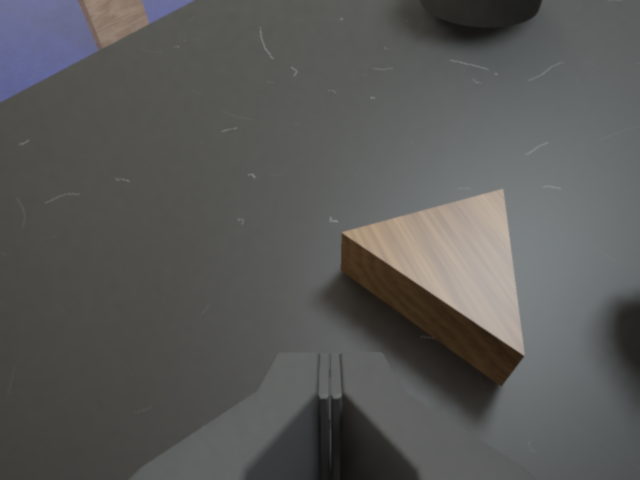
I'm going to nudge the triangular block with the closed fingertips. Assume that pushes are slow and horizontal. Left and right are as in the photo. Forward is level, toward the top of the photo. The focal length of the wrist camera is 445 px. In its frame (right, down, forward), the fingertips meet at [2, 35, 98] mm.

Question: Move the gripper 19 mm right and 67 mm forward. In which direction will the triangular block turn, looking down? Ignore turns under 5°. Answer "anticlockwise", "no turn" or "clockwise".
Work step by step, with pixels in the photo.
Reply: The push goes from [330, 400] to [386, 189].
In the photo, it goes mostly up.
The center of mass is at [446, 270]. Projected to the push's height, it's at [449, 260].
The push's line passes left of the center of mass.
Pushing up, left of the center of mass, turns it clockwise.
Answer: clockwise
